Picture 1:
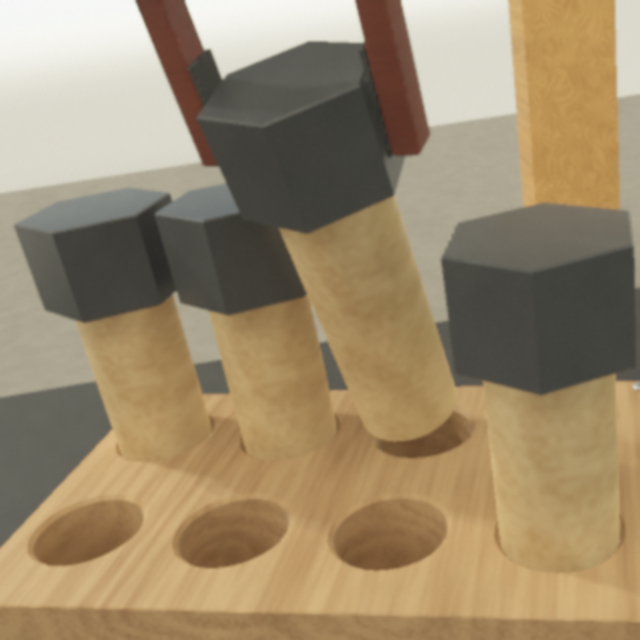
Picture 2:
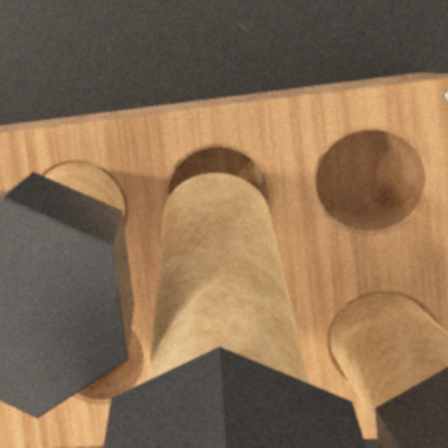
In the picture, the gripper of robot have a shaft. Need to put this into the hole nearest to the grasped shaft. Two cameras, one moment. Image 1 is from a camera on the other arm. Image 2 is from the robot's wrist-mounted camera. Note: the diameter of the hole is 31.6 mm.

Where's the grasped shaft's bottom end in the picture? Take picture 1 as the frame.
(409, 404)

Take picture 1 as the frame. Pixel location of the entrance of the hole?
(423, 429)

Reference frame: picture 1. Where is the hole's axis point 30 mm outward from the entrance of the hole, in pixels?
(410, 346)

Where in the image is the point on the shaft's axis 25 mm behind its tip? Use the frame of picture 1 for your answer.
(386, 345)

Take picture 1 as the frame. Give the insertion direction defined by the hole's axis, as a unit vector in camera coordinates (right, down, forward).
[0.12, 0.88, 0.47]

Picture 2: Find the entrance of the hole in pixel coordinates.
(217, 196)

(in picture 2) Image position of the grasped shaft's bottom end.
(215, 219)

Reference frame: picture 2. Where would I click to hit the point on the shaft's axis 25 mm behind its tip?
(218, 268)

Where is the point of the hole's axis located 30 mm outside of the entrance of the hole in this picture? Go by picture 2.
(228, 221)

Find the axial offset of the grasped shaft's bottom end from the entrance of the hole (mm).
11.7

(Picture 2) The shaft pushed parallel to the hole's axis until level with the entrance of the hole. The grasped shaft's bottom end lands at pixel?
(212, 209)

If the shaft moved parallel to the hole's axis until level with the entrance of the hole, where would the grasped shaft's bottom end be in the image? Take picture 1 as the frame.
(414, 436)

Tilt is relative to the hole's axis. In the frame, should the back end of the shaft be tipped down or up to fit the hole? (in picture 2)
up

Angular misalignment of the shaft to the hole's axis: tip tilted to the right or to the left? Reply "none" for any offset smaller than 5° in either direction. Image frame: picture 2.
none

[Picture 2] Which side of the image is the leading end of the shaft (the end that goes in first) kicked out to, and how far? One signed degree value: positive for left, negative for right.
-2.6°

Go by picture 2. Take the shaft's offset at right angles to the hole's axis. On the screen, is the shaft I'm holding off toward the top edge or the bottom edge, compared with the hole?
bottom

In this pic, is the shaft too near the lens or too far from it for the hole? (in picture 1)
Too near

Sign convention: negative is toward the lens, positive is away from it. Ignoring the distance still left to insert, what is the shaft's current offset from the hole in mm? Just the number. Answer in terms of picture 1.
-3.4
